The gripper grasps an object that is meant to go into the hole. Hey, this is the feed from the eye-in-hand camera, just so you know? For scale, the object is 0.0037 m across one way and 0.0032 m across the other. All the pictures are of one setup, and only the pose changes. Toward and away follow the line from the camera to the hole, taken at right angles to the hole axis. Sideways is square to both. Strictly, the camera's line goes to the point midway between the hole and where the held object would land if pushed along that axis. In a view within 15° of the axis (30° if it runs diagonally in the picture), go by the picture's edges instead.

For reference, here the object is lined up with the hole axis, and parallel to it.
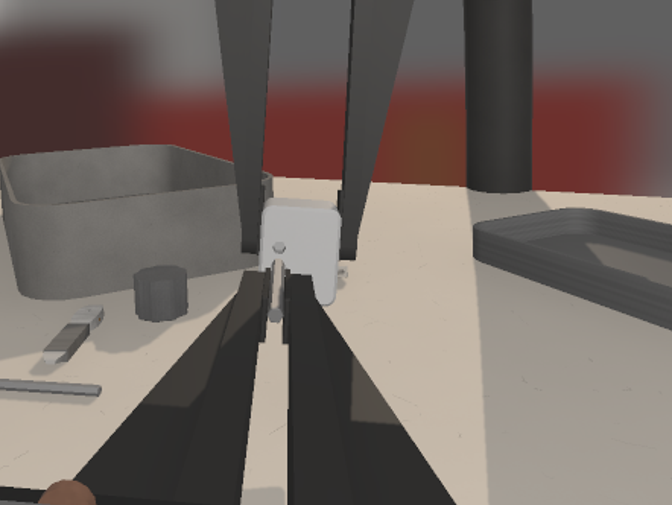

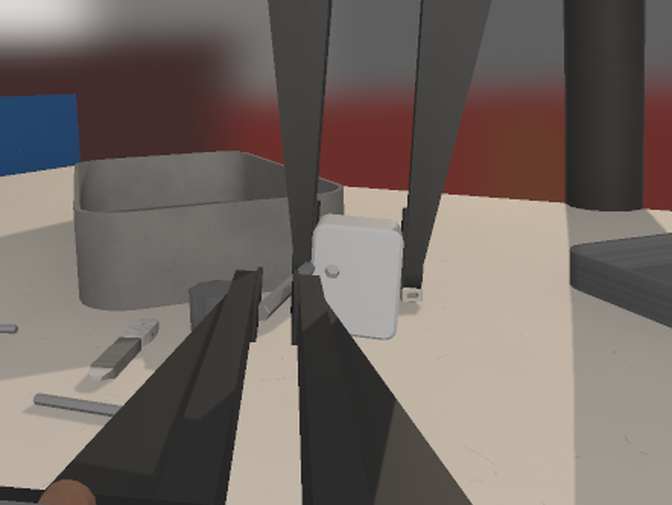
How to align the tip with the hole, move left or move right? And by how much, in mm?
Right, 6.2 mm

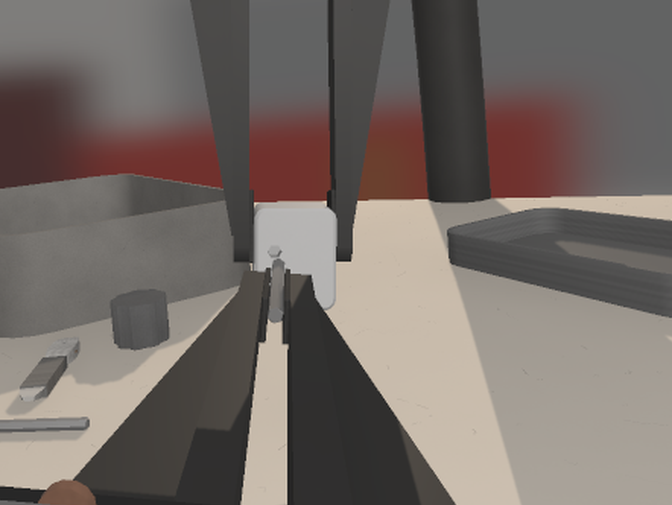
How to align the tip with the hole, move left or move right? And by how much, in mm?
Left, 0.3 mm
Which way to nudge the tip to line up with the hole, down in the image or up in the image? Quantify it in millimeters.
Up, 1.3 mm

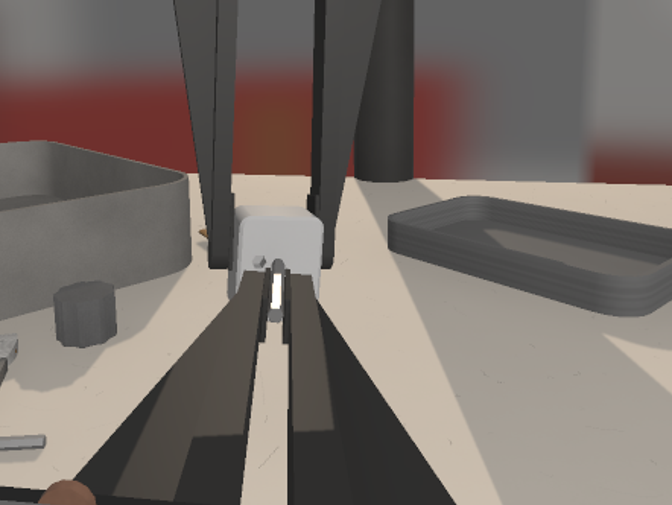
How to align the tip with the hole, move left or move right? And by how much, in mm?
Left, 5.0 mm
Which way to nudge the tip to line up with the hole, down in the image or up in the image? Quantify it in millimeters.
Up, 0.3 mm

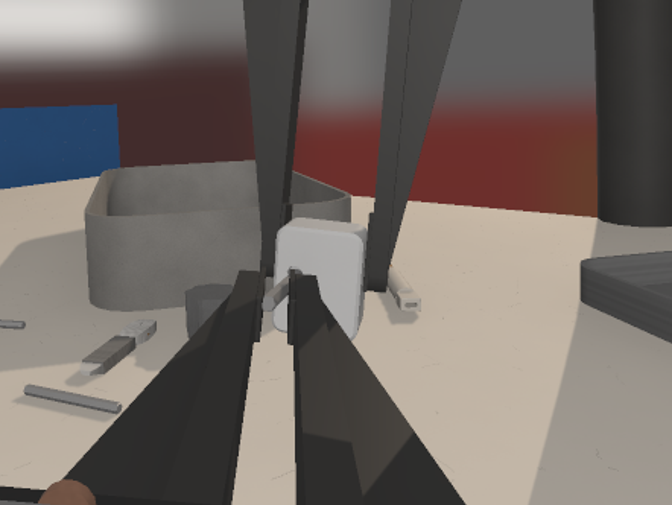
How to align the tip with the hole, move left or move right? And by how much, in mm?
Left, 1.3 mm
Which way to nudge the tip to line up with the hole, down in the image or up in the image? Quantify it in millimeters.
Up, 0.1 mm

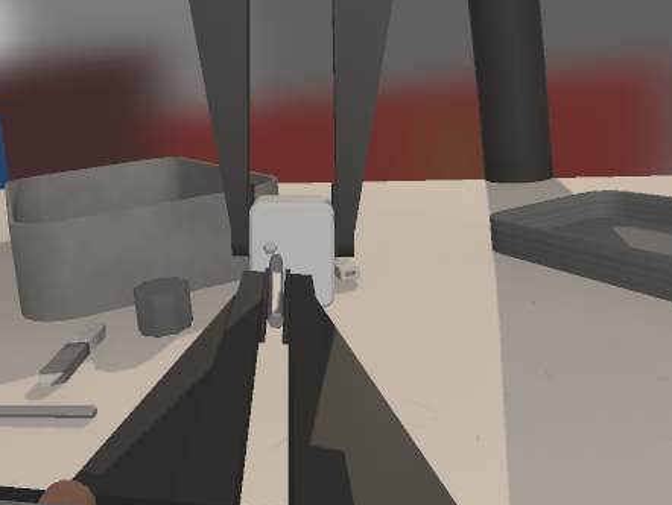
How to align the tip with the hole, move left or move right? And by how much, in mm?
Left, 2.1 mm
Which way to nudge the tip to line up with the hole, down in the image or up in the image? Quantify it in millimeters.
Up, 1.7 mm

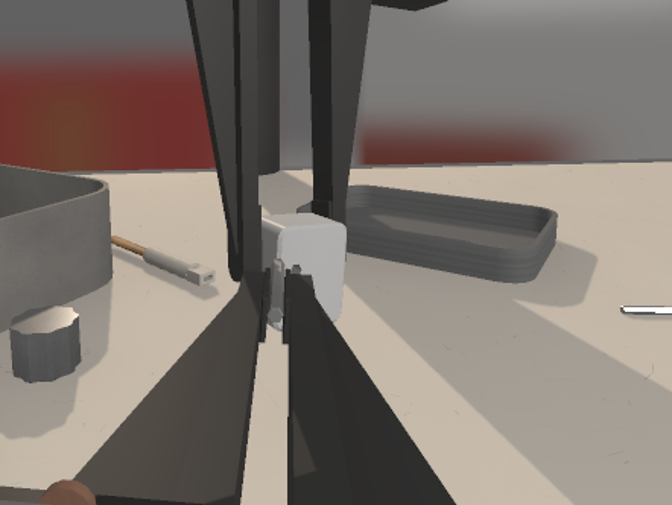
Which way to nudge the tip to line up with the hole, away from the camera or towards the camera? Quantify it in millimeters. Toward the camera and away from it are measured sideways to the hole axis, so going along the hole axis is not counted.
Away, 7.2 mm
